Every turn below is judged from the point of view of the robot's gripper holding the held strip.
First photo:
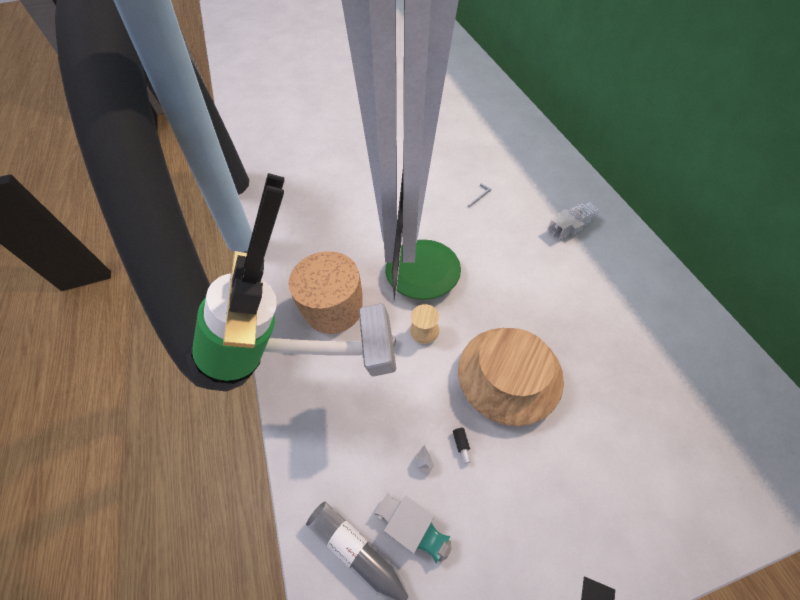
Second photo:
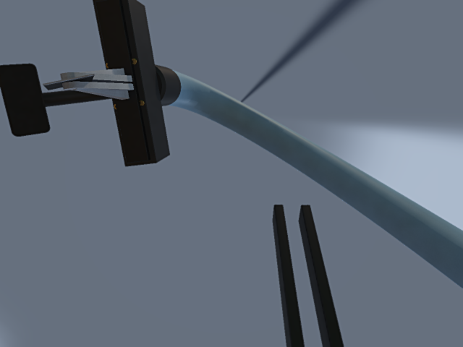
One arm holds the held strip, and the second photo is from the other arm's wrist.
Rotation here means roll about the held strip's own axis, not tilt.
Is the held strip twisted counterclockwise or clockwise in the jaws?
clockwise
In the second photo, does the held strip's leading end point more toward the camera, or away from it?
toward
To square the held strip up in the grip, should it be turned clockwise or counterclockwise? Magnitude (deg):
counterclockwise, 6°
